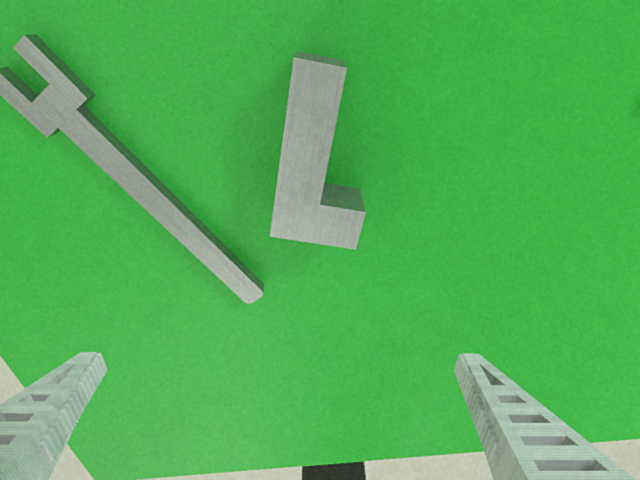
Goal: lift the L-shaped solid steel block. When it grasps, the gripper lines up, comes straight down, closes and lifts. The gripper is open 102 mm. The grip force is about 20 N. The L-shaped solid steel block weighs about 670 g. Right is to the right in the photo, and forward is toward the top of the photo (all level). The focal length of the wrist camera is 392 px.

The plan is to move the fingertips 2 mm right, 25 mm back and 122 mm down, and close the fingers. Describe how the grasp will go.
It slips out as the fingers close.

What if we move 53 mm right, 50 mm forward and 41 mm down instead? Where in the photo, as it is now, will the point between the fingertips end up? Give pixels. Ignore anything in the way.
(450, 149)

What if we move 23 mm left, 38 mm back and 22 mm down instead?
(230, 387)
